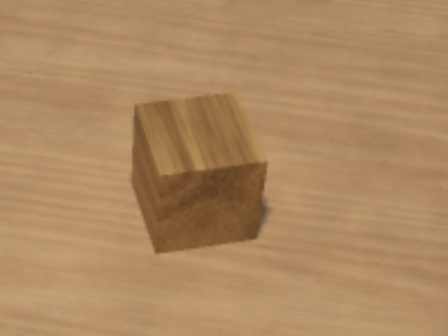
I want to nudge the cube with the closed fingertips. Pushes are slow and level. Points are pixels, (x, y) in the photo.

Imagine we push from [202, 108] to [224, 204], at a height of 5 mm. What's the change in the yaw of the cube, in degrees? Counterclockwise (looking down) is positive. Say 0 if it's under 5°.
-43
